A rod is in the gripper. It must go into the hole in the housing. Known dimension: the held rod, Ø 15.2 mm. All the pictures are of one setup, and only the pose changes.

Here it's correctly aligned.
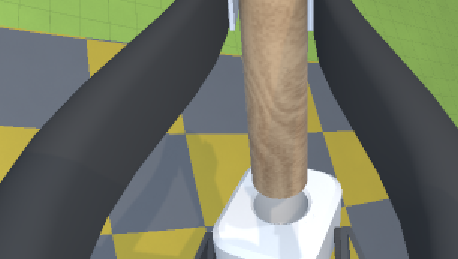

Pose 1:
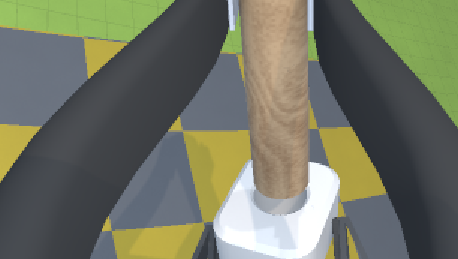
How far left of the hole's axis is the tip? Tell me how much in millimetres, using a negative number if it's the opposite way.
-1
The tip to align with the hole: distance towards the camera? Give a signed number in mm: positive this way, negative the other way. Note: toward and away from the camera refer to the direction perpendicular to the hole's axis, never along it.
-4
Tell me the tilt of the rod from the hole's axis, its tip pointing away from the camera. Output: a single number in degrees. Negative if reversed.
0

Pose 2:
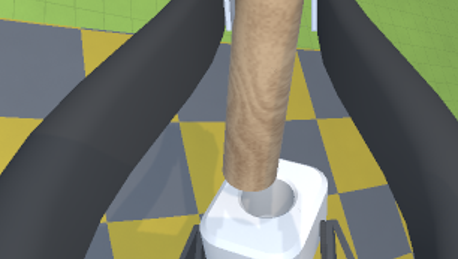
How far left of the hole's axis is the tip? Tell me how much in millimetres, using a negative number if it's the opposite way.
5
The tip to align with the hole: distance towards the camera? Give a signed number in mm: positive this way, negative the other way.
0
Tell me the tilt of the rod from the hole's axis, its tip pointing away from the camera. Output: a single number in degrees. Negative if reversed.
1

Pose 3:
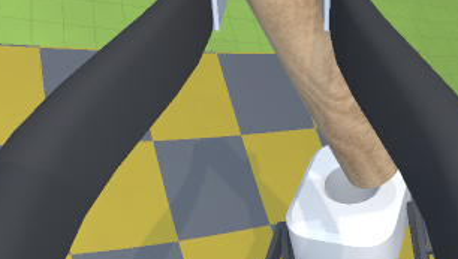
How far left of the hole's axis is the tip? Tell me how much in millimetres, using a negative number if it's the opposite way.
-7
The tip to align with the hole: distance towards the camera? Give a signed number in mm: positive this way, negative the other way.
-5
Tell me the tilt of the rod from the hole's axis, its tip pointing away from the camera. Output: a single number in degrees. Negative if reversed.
-1
